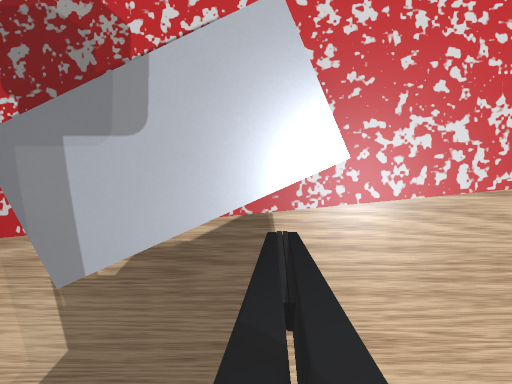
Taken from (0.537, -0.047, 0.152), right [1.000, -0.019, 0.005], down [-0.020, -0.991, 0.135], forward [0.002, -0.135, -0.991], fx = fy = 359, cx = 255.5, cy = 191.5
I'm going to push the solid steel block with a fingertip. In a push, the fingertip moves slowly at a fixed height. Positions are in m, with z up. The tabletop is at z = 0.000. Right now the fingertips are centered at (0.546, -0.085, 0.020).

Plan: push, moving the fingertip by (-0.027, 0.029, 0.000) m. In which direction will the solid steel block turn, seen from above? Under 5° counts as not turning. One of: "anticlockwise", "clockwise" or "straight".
straight
